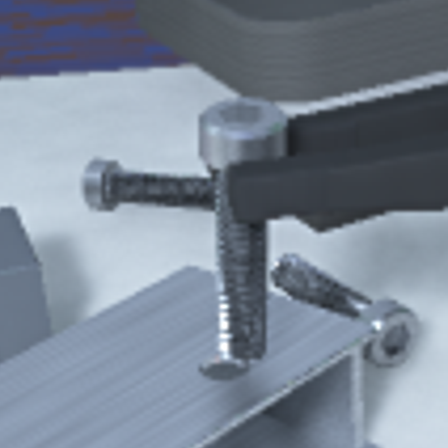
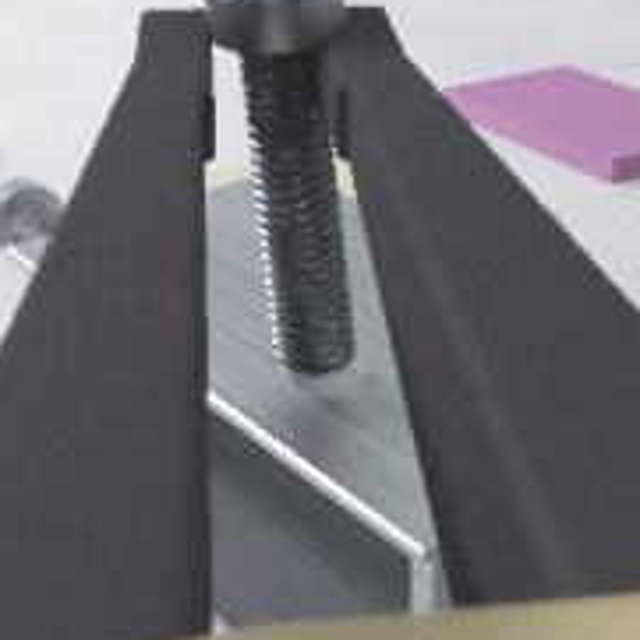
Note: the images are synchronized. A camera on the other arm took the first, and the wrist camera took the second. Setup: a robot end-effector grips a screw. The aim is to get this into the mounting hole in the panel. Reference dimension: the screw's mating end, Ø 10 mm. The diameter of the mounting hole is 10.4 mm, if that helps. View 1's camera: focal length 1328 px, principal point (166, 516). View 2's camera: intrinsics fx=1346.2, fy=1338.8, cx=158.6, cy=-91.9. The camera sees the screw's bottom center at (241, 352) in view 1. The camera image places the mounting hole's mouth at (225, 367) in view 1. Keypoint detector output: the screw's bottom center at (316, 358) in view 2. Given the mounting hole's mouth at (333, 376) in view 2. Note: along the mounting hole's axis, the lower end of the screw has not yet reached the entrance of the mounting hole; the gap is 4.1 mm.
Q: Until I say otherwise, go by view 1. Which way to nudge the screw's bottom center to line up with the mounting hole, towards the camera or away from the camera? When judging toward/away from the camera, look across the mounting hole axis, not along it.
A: Away

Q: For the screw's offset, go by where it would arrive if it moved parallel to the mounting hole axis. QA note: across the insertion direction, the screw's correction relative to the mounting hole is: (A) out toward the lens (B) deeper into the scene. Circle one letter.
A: B

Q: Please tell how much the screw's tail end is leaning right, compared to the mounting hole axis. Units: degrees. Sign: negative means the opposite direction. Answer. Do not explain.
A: 4

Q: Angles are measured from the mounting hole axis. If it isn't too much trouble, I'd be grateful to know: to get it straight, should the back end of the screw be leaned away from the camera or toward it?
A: Away

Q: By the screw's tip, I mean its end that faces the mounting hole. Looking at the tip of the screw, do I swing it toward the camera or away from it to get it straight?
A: Toward
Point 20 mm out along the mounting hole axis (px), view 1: (216, 275)
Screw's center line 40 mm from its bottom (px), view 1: (242, 162)
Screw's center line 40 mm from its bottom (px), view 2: (279, 46)
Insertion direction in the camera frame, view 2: [0.03, 0.98, 0.17]
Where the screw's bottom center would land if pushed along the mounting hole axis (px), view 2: (316, 389)
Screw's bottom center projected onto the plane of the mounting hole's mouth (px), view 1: (243, 370)

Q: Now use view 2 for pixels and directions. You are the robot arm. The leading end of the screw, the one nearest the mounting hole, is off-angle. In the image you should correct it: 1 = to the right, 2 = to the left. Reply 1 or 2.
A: 2

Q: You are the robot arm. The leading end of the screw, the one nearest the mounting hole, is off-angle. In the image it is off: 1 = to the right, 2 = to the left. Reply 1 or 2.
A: 1
